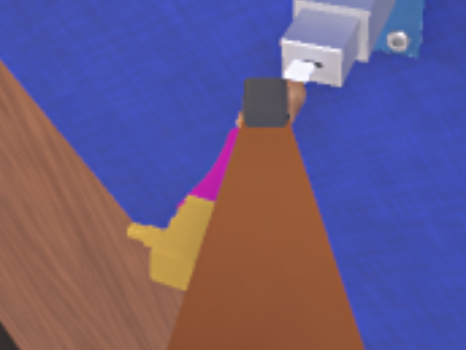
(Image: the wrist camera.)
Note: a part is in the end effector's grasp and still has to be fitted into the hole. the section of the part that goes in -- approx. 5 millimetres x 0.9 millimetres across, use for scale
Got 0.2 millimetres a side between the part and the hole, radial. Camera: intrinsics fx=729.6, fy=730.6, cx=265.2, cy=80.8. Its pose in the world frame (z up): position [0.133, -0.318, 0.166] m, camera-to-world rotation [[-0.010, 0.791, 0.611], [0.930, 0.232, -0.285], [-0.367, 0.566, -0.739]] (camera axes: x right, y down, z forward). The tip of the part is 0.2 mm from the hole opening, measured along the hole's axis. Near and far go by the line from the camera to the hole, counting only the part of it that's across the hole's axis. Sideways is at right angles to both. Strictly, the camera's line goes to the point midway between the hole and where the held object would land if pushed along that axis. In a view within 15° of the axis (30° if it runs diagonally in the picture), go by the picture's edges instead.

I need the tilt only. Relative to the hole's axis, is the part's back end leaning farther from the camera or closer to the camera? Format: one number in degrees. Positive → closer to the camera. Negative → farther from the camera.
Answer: 8

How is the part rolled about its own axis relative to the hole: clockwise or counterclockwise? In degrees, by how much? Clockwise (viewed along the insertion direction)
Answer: Unclear from this view: somewhere between 27° clockwise and 8° counterclockwise. A closer look or another angle would help.

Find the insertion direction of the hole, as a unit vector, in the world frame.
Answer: [0.00, 0.00, -1.00]

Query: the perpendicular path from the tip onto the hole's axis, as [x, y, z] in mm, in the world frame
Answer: [0.0, 1.3, 0.0]

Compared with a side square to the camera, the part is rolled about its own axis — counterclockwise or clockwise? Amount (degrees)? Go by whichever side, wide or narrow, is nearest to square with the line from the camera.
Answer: Hard to tell from this view: somewhere between 18° counterclockwise and 53° counterclockwise. A closer look or another angle would help.

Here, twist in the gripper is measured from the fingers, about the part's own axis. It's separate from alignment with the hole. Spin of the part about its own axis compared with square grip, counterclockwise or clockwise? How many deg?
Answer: Hard to tell from this view: somewhere between 14° clockwise and 22° counterclockwise. A closer look or another angle would help.

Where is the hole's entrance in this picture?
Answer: (310, 64)

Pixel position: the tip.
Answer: (304, 63)

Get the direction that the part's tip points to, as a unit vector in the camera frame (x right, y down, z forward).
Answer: [0.32, -0.46, 0.83]

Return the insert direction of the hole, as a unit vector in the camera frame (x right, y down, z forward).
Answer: [0.37, -0.57, 0.74]

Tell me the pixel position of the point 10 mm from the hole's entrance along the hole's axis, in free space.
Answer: (294, 91)

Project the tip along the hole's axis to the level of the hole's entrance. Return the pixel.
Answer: (304, 62)

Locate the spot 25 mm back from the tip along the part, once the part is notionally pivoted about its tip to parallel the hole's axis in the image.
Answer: (261, 135)
